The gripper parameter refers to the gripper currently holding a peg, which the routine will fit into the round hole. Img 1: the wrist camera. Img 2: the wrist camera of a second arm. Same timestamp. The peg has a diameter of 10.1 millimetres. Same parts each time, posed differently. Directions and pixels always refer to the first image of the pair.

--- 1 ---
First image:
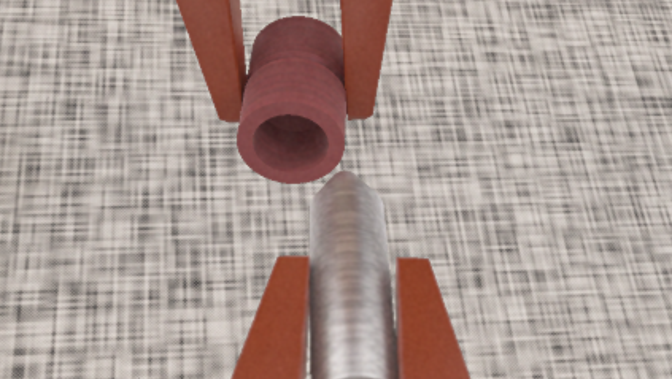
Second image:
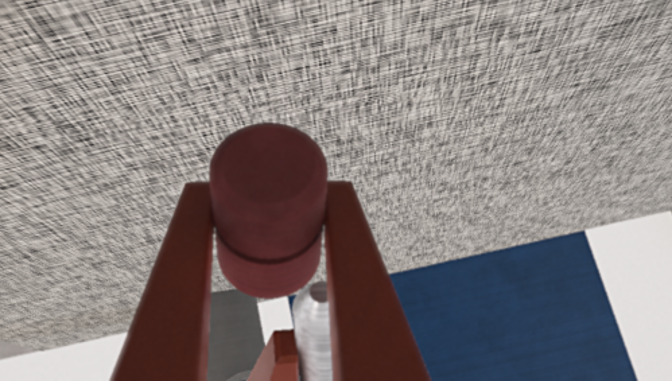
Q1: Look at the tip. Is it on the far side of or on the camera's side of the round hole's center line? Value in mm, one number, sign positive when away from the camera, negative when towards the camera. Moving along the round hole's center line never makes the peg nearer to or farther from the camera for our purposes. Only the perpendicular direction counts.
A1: -3.0
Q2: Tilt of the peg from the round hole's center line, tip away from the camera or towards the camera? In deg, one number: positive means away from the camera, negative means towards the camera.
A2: 2.2

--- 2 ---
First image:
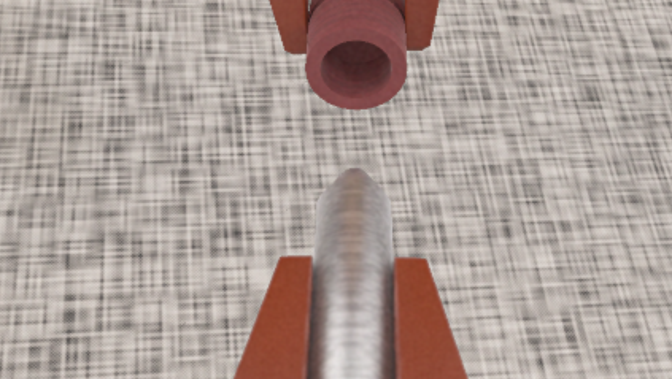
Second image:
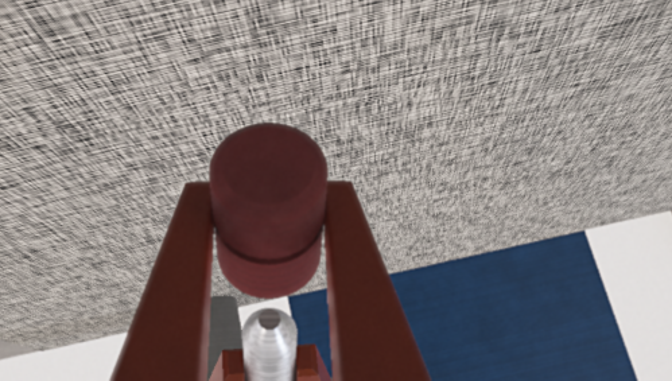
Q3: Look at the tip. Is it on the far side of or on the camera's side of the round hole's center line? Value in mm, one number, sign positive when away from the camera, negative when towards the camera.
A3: 0.0
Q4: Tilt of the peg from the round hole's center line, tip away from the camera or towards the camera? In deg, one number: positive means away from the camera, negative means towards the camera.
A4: 0.0

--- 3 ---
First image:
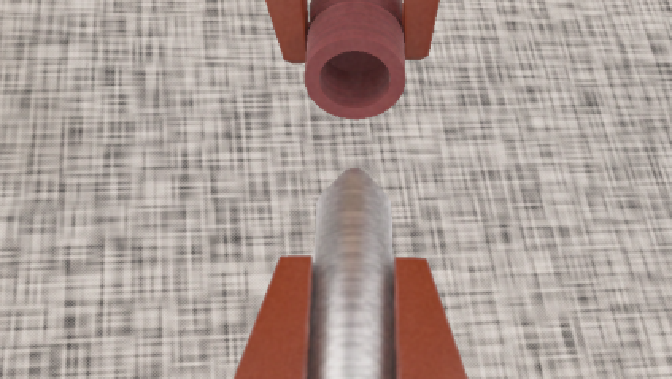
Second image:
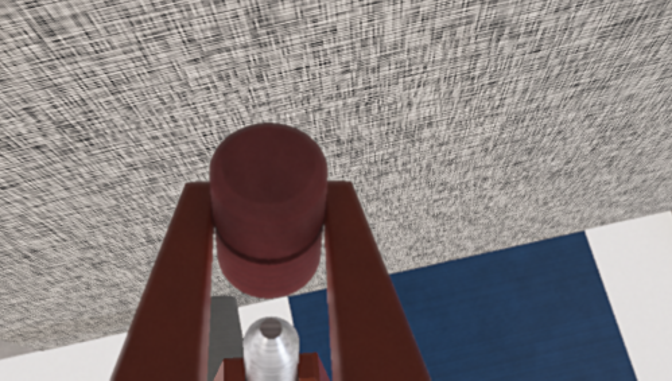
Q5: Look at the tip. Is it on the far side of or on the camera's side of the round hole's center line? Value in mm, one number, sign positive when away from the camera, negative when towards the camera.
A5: -1.8
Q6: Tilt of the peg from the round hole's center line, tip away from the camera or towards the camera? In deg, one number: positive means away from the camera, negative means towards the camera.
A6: 0.0

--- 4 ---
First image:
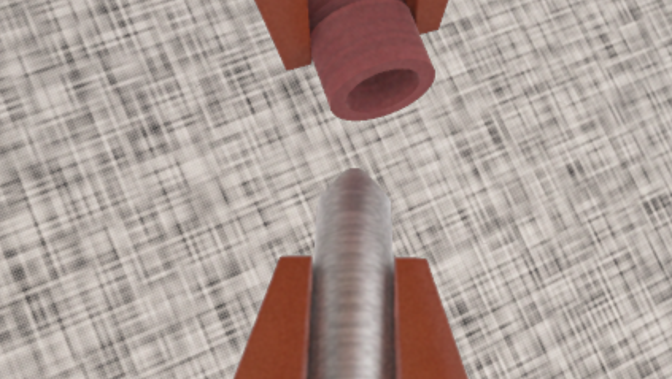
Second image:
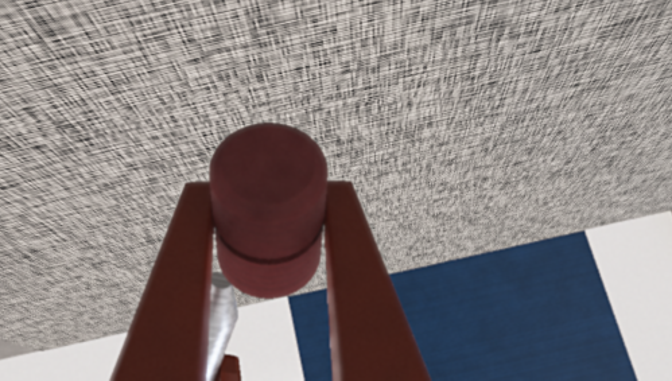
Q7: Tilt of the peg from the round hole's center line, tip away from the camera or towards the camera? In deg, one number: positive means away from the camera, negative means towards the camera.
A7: 27.0
